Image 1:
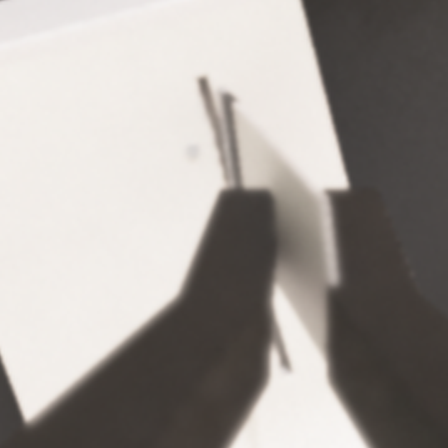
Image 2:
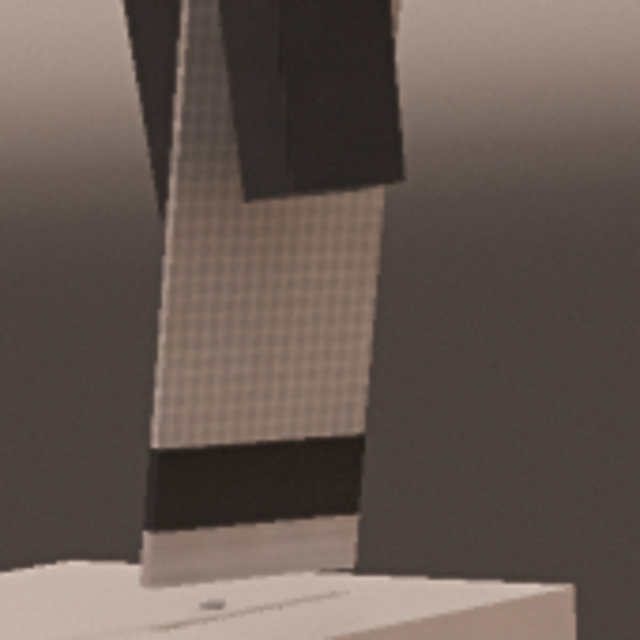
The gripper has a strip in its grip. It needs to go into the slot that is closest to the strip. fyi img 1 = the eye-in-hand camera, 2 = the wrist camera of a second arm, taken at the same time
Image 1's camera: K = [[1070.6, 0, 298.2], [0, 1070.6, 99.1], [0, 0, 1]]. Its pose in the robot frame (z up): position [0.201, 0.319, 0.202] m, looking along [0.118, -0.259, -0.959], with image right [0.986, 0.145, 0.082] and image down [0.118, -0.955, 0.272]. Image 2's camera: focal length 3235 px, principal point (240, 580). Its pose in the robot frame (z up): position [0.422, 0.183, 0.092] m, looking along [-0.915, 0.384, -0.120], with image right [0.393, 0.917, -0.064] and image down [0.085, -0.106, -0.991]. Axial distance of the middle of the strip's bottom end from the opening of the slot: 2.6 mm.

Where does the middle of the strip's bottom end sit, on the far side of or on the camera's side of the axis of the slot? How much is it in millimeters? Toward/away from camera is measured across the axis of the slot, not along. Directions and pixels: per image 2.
Camera's side, 1.4 mm
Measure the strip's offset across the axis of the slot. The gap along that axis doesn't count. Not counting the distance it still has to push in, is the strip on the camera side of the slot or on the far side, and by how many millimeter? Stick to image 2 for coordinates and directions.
On the camera side, 1.4 mm.
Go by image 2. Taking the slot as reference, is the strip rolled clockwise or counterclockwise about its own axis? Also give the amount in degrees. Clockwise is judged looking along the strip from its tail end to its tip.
Clockwise, 8.1°
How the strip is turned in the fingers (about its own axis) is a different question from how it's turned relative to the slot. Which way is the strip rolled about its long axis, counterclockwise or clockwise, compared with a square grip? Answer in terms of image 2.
Counterclockwise
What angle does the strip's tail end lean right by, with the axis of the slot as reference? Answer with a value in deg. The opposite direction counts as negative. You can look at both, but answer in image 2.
7.9
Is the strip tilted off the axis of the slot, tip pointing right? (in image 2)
No
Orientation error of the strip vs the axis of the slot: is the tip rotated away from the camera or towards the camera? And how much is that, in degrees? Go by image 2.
Away, 6.7°
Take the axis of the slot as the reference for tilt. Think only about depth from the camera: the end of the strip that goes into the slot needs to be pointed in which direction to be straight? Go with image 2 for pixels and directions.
Toward the camera
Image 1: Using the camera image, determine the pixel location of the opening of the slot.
(220, 142)
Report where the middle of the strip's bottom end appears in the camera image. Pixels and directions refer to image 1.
(229, 153)
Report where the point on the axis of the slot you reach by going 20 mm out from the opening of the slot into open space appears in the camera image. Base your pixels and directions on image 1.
(222, 194)
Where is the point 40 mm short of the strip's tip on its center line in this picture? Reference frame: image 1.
(305, 256)
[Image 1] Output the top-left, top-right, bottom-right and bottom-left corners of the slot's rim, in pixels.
(195, 79), (207, 75), (244, 203), (232, 206)
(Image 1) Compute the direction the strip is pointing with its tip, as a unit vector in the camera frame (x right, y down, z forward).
[-0.25, -0.21, 0.95]
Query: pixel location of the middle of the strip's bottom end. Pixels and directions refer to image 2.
(249, 576)
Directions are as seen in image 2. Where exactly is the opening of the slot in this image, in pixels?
(250, 610)
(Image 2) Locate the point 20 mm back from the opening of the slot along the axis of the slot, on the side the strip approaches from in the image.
(233, 333)
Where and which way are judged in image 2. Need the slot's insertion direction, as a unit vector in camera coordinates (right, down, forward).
[0.06, 0.99, 0.12]
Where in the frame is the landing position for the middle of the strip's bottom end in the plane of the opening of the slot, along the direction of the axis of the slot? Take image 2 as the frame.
(251, 612)
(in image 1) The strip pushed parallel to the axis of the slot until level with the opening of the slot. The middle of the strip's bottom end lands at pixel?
(229, 147)
